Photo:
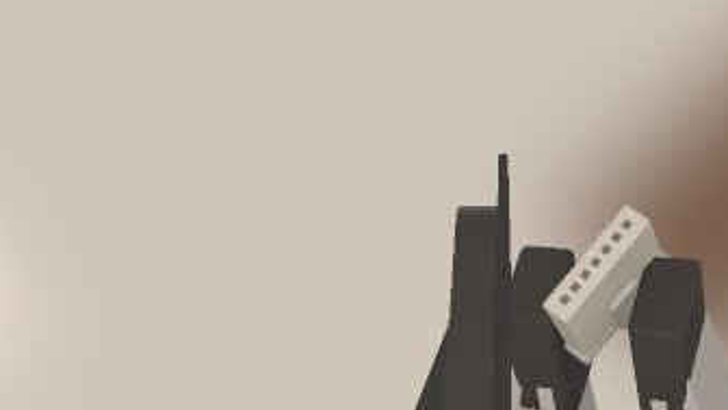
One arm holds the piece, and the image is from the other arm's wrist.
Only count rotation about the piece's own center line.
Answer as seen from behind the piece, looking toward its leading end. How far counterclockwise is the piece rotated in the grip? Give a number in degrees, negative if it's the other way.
+30

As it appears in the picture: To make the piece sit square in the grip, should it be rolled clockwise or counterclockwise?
counterclockwise

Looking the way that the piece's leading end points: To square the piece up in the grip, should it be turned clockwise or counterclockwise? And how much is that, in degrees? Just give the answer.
clockwise, 30°

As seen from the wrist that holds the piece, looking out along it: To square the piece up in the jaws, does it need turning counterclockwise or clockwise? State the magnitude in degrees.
clockwise, 30°
